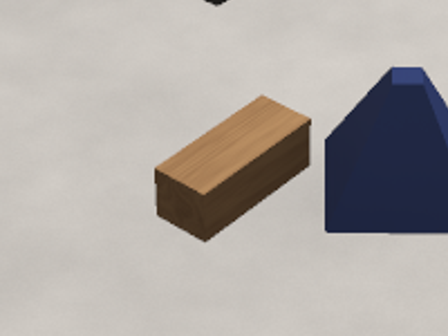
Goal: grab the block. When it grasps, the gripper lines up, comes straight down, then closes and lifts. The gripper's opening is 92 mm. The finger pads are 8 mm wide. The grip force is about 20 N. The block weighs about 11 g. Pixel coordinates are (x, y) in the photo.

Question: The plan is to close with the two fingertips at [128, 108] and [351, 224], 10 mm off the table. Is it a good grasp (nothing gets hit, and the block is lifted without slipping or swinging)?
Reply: Yes.
